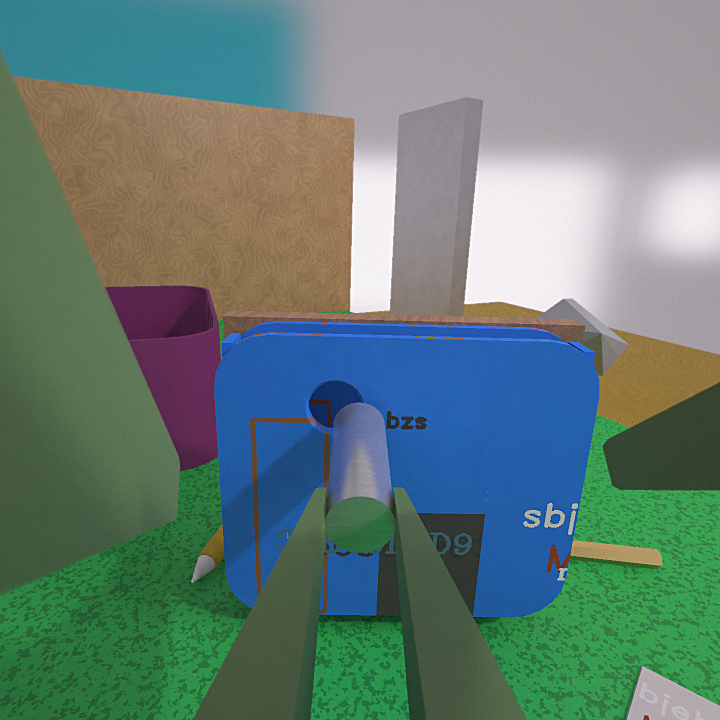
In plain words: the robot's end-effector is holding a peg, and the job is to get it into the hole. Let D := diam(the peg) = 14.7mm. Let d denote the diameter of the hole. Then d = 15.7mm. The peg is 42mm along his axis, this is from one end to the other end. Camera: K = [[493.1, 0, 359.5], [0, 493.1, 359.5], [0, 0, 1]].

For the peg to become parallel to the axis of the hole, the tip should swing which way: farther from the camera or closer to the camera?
farther

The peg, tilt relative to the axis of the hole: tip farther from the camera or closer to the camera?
closer

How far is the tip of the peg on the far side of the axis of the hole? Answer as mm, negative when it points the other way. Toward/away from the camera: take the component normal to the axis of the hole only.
+3.7

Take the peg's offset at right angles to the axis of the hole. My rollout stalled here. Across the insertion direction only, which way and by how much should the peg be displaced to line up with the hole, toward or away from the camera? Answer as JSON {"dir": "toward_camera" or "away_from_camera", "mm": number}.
{"dir": "toward_camera", "mm": 3.7}
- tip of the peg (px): [359, 425]
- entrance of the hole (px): [335, 408]
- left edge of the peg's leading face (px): [333, 424]
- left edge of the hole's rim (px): [308, 407]
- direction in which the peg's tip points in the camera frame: [-0.01, -0.37, 0.93]
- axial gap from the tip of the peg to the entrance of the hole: 3.3 mm
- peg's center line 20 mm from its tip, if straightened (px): [359, 459]
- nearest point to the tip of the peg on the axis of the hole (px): [334, 412]
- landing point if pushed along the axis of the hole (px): [358, 420]
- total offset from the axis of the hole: 8.0 mm
